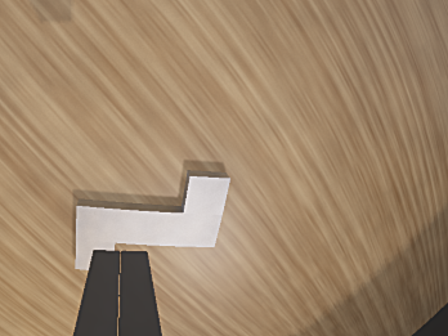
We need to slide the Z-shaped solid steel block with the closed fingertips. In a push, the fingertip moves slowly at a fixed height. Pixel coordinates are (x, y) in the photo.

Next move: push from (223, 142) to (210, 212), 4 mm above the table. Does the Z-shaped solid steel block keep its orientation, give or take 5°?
No
